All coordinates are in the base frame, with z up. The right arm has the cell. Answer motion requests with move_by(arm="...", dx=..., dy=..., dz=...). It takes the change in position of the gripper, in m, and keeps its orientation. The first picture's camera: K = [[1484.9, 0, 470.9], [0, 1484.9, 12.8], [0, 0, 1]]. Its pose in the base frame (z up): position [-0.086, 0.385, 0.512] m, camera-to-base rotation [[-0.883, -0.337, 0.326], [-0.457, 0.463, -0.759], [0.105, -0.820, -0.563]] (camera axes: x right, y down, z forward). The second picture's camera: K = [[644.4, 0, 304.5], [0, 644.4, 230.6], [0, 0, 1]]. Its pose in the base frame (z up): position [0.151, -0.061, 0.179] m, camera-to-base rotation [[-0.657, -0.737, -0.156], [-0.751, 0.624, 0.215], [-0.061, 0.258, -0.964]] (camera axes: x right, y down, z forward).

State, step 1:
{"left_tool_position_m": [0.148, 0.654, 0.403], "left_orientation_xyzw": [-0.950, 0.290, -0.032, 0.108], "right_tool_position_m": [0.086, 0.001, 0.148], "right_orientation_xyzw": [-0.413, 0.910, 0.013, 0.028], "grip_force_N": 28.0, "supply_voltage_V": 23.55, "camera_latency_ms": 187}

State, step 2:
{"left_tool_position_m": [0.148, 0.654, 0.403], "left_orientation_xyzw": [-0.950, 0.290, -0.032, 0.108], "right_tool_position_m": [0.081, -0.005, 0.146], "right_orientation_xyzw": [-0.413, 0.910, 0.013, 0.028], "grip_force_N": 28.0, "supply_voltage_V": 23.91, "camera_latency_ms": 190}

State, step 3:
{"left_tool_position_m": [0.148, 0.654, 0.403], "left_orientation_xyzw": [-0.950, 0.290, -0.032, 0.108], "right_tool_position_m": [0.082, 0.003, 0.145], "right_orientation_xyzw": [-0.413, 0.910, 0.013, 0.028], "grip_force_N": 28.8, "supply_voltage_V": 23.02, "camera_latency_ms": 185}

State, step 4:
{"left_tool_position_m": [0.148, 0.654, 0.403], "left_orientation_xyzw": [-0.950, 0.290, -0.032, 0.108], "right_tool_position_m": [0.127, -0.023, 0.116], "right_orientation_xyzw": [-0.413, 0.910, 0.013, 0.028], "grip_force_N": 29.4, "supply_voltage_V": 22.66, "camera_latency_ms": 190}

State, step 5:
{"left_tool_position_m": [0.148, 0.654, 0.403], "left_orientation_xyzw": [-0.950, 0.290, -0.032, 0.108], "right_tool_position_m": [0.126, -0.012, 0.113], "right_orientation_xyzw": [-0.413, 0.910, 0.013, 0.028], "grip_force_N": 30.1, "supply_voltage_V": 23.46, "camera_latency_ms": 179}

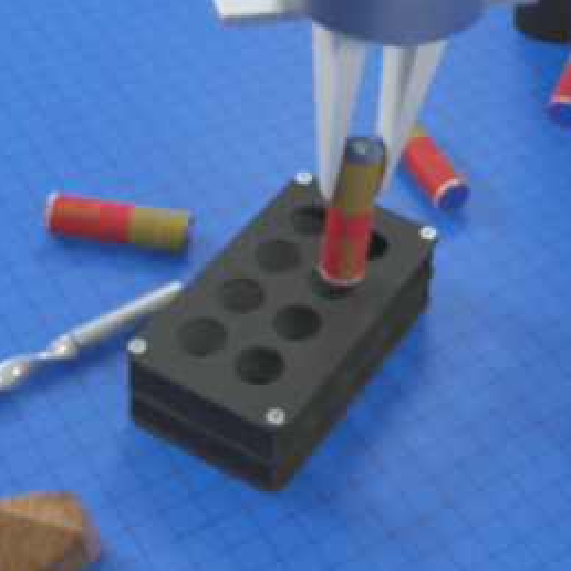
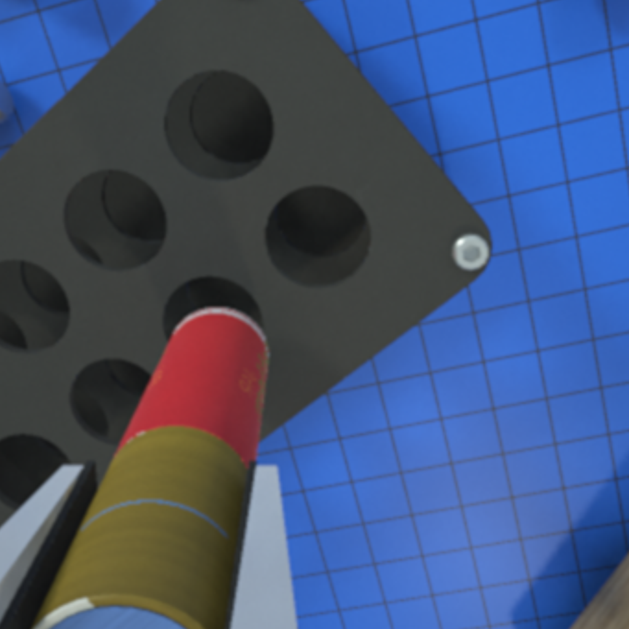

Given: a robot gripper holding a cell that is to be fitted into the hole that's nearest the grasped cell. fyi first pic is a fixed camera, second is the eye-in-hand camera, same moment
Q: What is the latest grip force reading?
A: 30.1 N

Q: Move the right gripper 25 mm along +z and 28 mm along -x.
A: move_by(arm="right", dx=-0.028, dy=0.000, dz=0.025)
